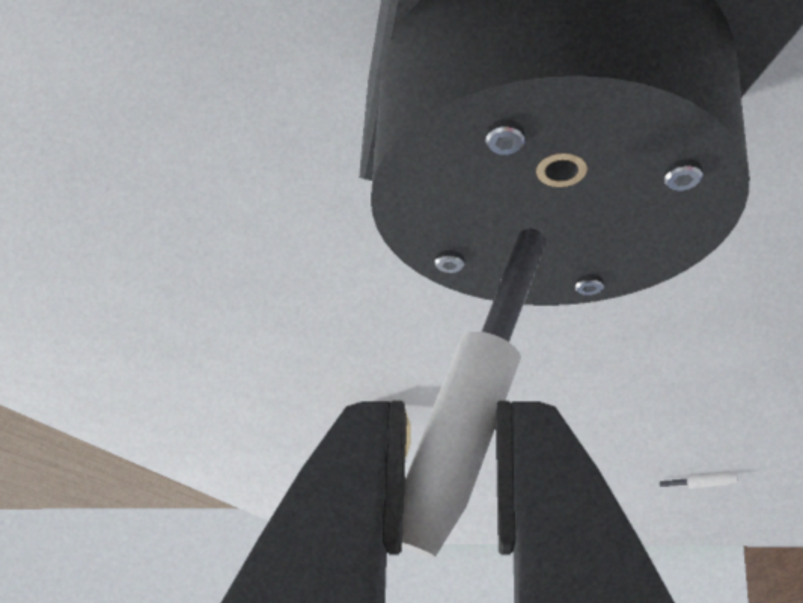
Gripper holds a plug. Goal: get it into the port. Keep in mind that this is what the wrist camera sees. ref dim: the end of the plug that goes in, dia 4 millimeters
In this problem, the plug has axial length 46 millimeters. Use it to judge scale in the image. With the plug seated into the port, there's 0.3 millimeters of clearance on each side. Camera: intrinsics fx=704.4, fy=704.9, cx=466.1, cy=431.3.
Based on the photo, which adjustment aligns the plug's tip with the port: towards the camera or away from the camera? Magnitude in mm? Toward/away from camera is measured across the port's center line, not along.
3 mm towards
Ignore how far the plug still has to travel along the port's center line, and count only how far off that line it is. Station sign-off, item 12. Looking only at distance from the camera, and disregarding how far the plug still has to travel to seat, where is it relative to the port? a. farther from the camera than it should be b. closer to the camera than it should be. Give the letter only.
a
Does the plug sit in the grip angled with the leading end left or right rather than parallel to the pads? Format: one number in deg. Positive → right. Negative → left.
20
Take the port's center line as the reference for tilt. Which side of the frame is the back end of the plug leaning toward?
Left
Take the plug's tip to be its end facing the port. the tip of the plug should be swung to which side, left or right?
left
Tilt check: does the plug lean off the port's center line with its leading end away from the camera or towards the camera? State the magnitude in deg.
2° away
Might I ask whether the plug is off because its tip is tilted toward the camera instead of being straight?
No
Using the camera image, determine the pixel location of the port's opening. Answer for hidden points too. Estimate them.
x=561, y=170
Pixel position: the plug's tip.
x=534, y=235
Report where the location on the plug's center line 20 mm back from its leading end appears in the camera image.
x=485, y=361
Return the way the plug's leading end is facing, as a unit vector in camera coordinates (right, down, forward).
[0.34, -0.90, 0.29]
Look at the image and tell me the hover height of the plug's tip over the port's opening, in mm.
8
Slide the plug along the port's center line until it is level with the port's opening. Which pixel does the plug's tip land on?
x=534, y=184
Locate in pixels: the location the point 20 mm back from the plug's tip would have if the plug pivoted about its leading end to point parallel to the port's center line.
x=533, y=370
